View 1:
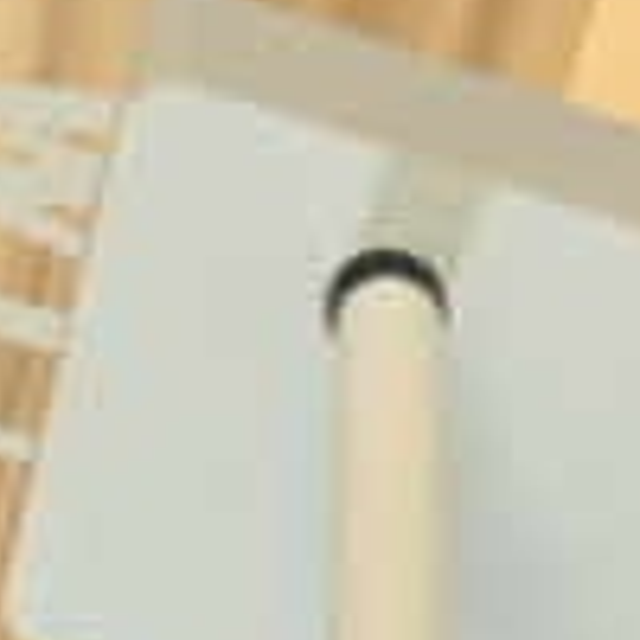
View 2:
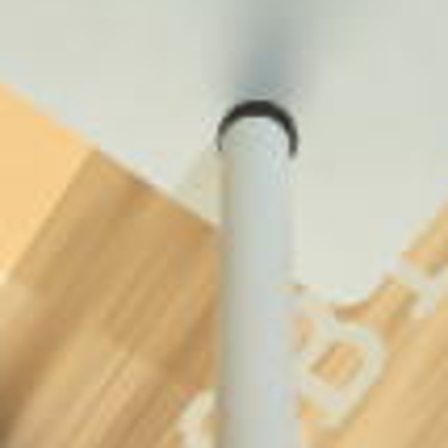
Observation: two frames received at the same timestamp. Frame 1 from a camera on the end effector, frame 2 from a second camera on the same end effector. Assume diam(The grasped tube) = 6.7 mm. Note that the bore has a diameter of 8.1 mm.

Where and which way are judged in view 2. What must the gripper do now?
It's lined up and straight, so guide it straight in.
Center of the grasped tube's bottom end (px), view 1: (389, 329)
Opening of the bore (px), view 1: (386, 309)
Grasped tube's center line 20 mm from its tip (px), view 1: (388, 476)
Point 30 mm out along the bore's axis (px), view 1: (384, 535)
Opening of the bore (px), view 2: (257, 140)
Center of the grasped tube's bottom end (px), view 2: (255, 149)
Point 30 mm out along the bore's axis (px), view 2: (257, 284)
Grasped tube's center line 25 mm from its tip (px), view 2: (255, 270)
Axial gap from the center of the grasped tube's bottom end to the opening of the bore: 3 mm
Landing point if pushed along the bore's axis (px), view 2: (255, 138)
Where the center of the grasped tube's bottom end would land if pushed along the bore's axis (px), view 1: (389, 311)
